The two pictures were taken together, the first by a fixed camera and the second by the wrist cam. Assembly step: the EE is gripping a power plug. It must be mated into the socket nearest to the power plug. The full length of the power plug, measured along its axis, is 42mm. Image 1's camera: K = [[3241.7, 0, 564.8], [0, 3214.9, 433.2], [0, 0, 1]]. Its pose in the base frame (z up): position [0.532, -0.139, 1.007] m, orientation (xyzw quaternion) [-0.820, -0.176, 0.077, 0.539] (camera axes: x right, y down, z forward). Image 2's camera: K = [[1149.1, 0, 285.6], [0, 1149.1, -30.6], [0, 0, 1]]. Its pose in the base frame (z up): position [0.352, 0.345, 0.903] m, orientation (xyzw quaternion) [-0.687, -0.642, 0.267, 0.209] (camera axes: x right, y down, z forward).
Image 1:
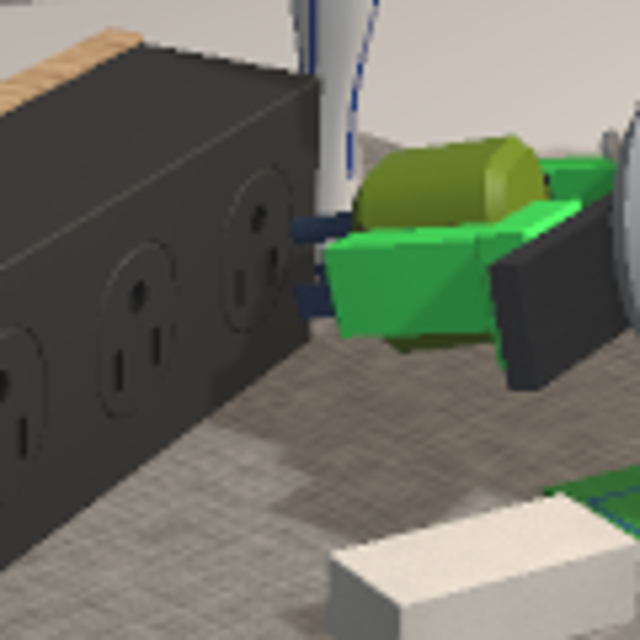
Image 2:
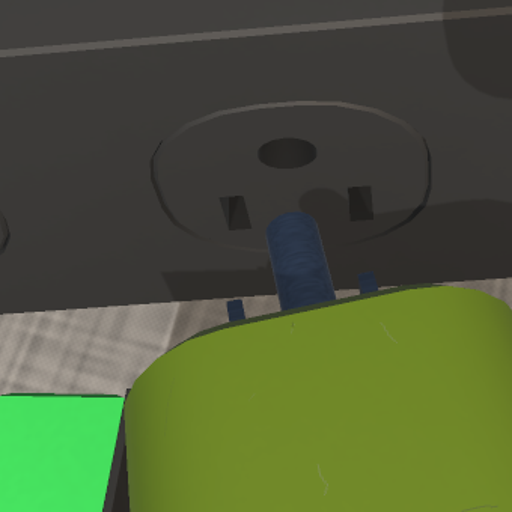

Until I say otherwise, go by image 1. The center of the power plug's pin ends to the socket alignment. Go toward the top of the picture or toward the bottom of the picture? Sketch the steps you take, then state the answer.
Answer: Tip at (301, 264), socket at (257, 250)
Gap along the axis ≈ 8.6 mm
Pushed straight in, it lands at (257, 254)
Its miss has a component of 4.3 px toward the bottom of the picture
Scale that way ≈ 5.68 px/mm
Offset = 4.3 / 5.68 = 0.8 mm
So: Up
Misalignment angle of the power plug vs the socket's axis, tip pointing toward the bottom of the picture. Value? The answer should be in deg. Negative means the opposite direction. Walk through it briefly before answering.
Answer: Tip at (301, 264)
10 mm back along its center line: (355, 257)
If it were straight, that would be at (353, 274)
The difference has a component of 17.8 px toward the top of the picture
At about 5.74 px/mm, that's 17.8 / 5.74 = 3.1 mm
Its tail end leans asin(3.1 / 10) = 18° that way, so its tip points toward the bottom of the picture
So: 18
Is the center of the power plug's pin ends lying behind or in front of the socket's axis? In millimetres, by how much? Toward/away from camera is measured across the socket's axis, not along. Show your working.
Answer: Image 1: tip at (301, 264), socket at (257, 250)
Image 2: tip at (297, 269), socket at (293, 184)
Let g be the gap along the axis, d the offset away from image 1's camera, and s the offset downward in image 1
s ≈ 0.8 mm
In image 1 it looks 7.9 mm out along the axis: 0.91 g + 0.41 d = 7.9
In image 2 it looks 0.0 mm across the axis (right is positive): 0.95 d - 0.33 s = 0.0
Solving: g = 8.6 mm, d = 0.3 mm
So: 0.3 mm behind
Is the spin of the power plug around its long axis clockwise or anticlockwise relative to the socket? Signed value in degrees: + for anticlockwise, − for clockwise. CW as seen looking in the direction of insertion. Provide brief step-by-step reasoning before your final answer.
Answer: Across its tip, its midline runs from (291, 219) to (311, 308)
Matched to the socket, that would run from (291, 219) to (311, 307)
So it's rolled about 1° clockwise
So: -1
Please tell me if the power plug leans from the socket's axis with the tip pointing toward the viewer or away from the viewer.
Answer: Toward
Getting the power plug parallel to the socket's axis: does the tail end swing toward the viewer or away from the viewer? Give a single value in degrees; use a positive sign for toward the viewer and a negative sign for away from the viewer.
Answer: 3
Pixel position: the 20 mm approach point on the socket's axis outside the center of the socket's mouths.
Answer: (361, 272)
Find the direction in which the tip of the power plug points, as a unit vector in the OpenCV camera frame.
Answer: [-0.96, 0.11, 0.27]
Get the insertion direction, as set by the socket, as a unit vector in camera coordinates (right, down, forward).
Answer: [-0.93, -0.21, 0.32]
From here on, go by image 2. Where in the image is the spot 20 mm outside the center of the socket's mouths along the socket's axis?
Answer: (301, 388)
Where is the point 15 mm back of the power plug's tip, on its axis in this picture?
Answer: (328, 407)
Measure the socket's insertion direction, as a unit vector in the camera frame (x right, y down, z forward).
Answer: [-0.03, -0.77, 0.64]
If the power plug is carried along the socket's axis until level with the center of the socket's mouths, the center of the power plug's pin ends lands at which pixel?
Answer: (293, 188)
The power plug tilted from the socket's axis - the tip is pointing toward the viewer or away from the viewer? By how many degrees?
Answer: 16° away
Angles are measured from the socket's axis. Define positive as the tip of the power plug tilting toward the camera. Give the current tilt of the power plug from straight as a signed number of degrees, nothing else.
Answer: -16
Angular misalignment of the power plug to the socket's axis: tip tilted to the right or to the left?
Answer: Left
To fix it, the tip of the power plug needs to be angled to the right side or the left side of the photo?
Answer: It needs to be angled to the right side.
